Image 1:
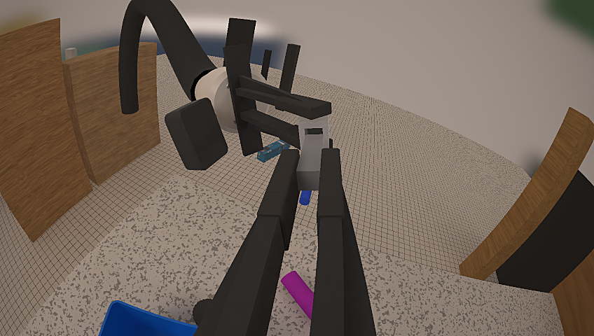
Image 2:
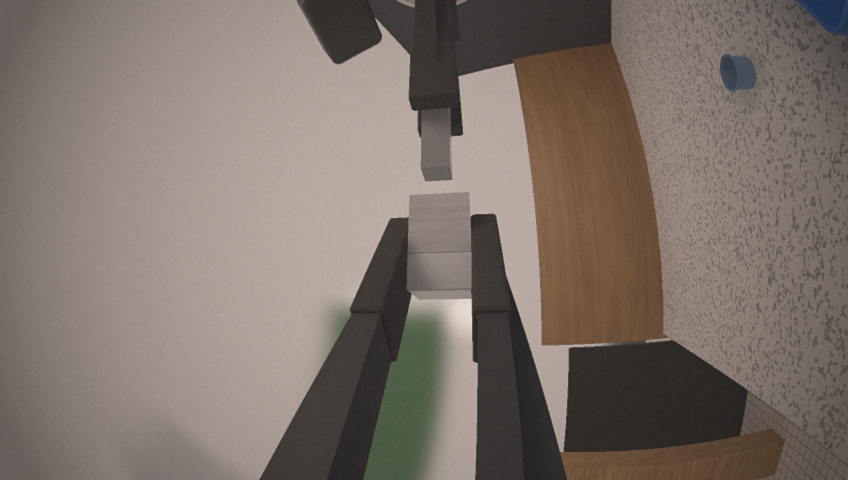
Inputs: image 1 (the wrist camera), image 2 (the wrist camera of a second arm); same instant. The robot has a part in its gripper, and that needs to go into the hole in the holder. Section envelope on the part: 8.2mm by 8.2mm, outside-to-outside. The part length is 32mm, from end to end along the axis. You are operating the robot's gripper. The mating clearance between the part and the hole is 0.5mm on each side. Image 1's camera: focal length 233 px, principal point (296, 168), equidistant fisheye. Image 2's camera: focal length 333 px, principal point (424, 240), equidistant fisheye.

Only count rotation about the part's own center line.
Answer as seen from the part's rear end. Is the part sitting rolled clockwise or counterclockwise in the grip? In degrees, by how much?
0.0°
